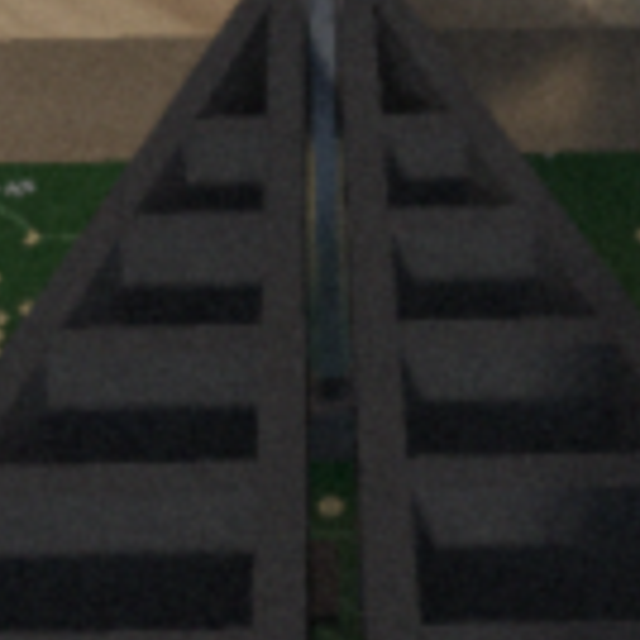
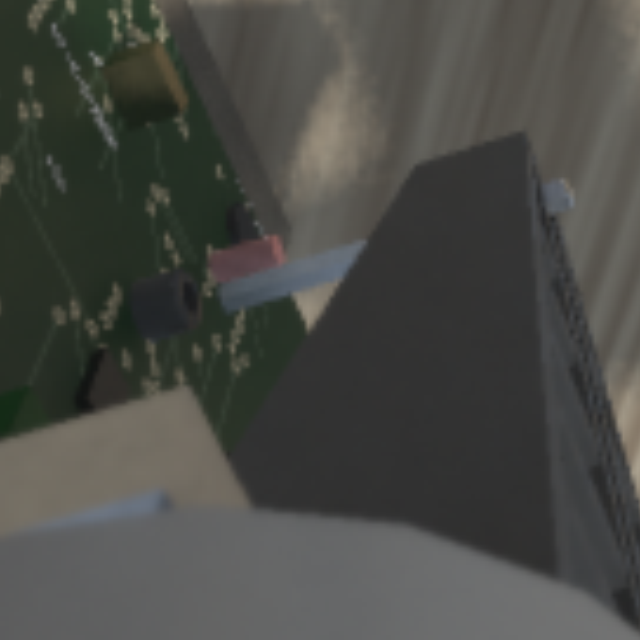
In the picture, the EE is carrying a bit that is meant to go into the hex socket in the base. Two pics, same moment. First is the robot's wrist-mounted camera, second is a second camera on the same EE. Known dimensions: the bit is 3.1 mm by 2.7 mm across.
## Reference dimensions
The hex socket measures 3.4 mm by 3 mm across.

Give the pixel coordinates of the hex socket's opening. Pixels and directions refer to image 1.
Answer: (331, 387)
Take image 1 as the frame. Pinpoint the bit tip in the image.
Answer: (330, 366)
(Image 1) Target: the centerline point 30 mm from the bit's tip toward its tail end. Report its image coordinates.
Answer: (321, 18)
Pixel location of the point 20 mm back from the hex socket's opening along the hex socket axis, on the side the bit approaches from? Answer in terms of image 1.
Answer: (324, 172)
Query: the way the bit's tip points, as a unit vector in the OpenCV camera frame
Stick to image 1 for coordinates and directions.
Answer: [0.02, 0.92, 0.40]
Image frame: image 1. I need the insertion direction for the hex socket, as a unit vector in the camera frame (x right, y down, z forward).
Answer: [0.03, 0.90, 0.43]
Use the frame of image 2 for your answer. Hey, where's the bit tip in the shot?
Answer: (223, 299)
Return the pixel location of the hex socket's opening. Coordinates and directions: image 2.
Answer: (190, 298)
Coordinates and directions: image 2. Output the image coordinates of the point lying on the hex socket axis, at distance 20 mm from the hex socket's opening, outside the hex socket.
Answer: (393, 238)
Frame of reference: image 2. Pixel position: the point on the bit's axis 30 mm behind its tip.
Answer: (536, 203)
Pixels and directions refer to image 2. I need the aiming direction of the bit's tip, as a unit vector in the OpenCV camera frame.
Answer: [-0.94, 0.31, 0.13]
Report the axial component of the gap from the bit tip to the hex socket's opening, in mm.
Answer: 4 mm
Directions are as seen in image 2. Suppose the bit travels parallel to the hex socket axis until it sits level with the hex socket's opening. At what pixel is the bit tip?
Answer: (186, 309)
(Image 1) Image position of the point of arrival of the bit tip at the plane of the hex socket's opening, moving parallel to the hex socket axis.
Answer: (331, 404)
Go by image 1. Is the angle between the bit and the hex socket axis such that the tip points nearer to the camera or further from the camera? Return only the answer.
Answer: Nearer
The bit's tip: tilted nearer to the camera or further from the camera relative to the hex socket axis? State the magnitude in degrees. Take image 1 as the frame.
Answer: Nearer, 2 deg
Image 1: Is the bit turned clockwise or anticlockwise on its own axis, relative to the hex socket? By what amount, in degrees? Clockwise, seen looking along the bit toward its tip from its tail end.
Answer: Can't tell exactly from this view: somewhere between 17 deg clockwise and 25 deg anticlockwise. A closer look or another angle would help.
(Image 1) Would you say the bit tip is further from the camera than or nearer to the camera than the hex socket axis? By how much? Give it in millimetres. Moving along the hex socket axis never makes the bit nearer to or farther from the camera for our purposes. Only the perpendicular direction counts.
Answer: Nearer, 2 mm
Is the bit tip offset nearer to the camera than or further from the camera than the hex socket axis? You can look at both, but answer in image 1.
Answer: Nearer
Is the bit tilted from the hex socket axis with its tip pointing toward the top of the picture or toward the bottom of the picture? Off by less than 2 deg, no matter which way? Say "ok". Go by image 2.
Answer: ok
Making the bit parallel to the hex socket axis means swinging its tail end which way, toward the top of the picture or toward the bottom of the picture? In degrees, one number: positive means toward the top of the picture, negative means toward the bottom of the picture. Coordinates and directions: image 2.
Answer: -1
